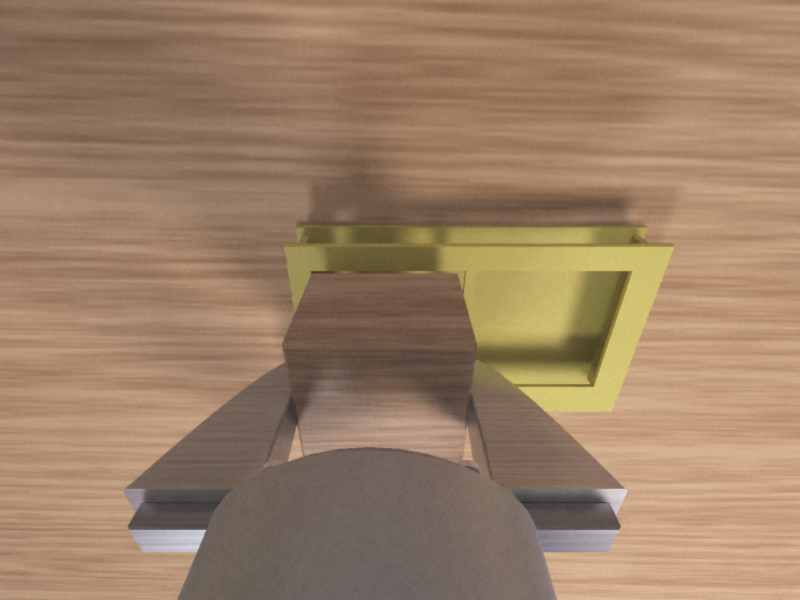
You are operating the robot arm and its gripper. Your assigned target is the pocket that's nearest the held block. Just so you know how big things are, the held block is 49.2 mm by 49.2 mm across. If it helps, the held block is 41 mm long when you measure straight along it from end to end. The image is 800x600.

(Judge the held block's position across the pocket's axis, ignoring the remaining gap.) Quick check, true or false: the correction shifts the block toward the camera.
False

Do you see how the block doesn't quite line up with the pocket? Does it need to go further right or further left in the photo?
It needs to go further right.

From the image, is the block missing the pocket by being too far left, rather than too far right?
Yes

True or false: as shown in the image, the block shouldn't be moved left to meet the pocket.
True
